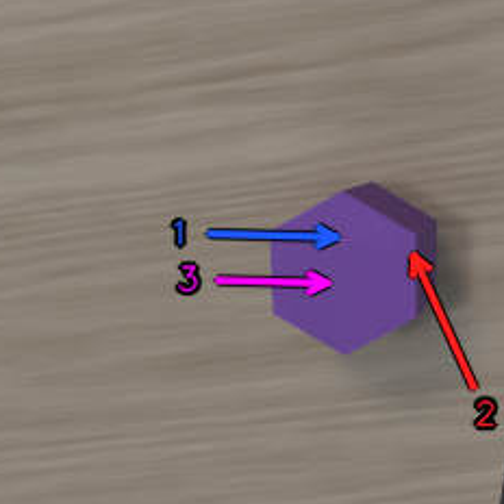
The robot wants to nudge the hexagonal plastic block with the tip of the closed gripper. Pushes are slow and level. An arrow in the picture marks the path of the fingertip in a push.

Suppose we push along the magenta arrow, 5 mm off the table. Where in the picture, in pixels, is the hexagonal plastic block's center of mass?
(359, 263)

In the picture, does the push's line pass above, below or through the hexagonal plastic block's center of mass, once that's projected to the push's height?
Below it

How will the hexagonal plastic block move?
It slides, and turns counterclockwise by about 25° (seen from above).
